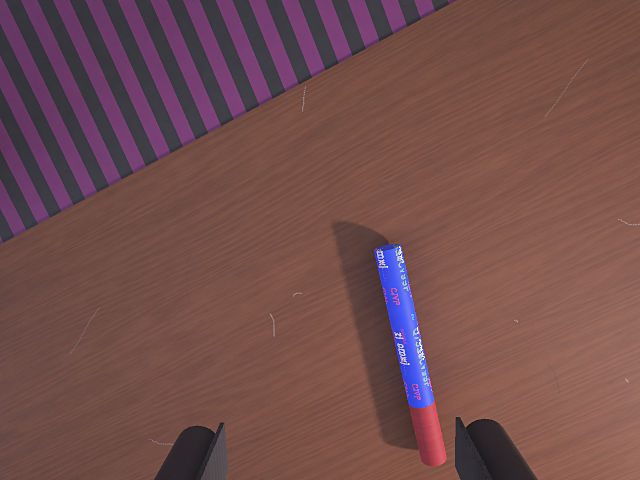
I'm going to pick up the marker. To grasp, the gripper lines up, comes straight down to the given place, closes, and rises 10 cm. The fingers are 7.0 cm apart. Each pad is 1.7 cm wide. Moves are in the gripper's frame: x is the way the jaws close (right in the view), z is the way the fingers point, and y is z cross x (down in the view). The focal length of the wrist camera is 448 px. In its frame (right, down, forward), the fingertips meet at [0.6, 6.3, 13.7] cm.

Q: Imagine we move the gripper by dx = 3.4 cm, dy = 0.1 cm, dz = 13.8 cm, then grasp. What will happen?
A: It's held firmly, and lifts cleanly.
